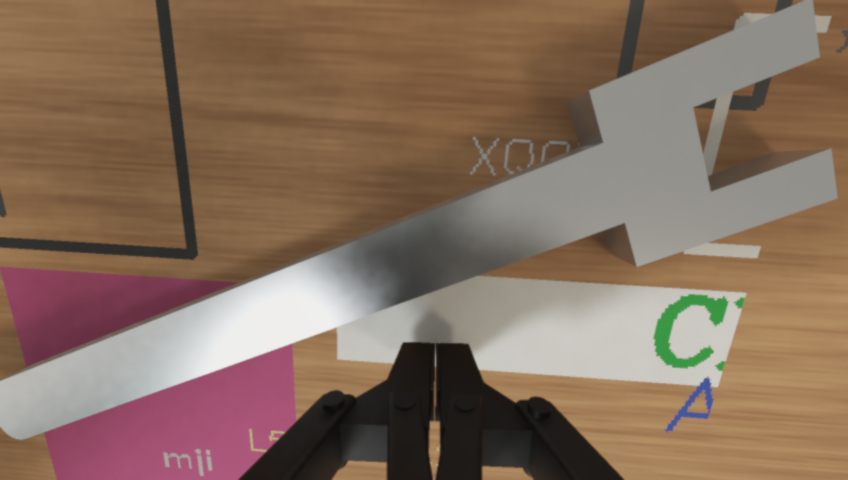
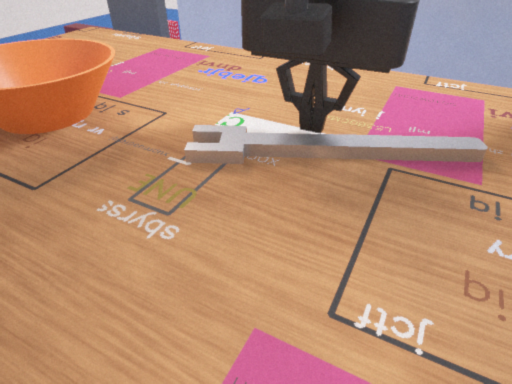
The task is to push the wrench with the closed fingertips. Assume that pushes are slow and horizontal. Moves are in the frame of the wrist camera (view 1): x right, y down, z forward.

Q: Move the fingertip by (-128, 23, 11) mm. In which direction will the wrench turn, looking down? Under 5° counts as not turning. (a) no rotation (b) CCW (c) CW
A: a

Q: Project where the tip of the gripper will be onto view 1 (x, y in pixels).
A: (52, 413)

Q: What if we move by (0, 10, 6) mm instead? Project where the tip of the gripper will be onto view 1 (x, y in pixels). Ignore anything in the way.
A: (434, 380)
